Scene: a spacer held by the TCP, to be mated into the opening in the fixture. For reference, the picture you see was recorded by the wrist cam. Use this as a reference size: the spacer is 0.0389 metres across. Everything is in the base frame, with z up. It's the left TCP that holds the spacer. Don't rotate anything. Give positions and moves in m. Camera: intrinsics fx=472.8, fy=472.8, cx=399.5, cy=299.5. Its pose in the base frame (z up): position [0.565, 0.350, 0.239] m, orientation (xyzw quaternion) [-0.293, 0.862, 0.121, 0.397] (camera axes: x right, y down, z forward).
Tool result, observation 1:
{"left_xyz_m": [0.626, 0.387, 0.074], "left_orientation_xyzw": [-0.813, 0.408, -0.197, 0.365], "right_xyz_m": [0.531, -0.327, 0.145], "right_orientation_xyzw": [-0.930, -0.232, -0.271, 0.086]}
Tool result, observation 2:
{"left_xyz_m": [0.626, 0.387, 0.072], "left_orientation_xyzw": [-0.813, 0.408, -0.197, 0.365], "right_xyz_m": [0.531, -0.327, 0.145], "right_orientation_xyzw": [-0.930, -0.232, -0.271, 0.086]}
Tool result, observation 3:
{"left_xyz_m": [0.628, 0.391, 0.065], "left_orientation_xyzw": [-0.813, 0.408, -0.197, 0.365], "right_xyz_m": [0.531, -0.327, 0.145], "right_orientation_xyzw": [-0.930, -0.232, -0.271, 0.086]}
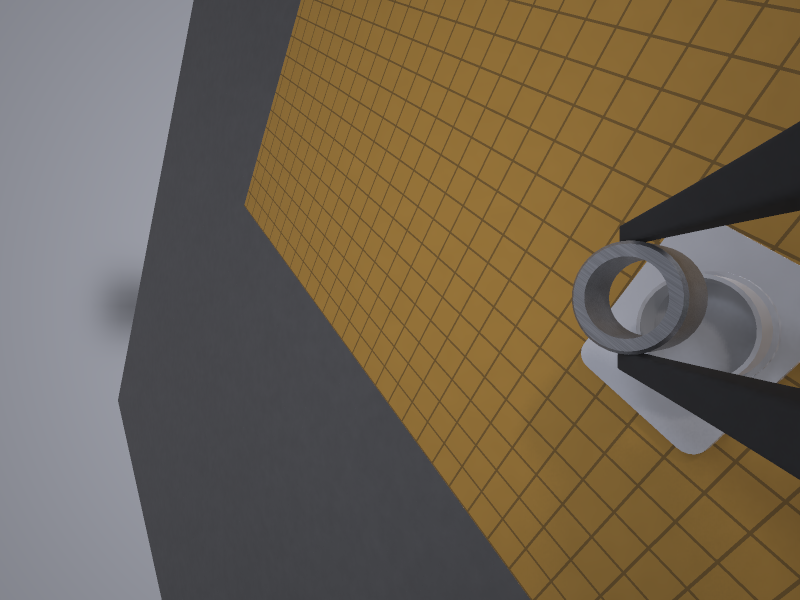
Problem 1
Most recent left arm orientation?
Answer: [-0.813, 0.408, -0.197, 0.365]
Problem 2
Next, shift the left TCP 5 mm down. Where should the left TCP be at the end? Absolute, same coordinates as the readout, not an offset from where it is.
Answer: [0.628, 0.391, 0.060]
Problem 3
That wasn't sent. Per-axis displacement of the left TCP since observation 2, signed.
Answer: [0.002, 0.004, -0.007]
